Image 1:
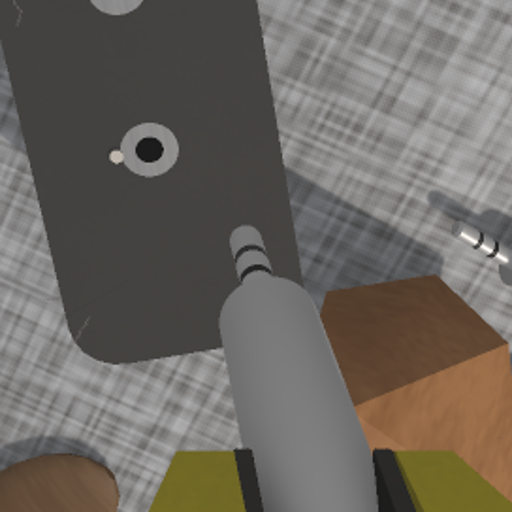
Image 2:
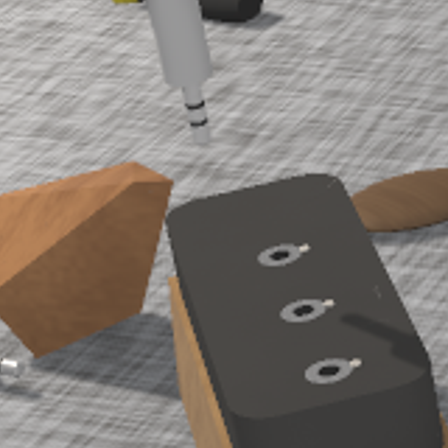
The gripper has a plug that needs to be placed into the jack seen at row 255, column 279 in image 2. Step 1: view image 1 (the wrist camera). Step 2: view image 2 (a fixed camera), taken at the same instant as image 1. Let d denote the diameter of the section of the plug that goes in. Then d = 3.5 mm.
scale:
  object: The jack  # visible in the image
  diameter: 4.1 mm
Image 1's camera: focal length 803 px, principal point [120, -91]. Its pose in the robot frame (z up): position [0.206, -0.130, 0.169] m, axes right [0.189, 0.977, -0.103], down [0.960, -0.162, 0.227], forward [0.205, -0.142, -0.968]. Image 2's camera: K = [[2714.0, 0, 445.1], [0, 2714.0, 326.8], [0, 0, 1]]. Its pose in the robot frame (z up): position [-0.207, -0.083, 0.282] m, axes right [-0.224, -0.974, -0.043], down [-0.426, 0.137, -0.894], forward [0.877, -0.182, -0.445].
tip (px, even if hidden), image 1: [244, 237]
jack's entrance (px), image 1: [149, 149]
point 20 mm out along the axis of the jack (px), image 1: [155, 232]
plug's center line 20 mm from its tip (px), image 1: [281, 368]
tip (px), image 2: [203, 142]
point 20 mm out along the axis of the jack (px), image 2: [261, 161]
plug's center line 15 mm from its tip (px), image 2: [187, 70]
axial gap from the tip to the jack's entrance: 27 mm
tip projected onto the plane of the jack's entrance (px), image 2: [230, 272]
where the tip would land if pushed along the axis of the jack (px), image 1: [215, 121]

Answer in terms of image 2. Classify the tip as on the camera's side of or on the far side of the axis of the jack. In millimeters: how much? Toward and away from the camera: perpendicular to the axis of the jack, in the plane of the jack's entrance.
3 mm to the camera's side

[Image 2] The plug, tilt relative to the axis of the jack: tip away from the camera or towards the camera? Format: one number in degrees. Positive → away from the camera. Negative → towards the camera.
3

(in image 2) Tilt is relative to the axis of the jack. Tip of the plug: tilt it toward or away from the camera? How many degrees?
Toward, 3°
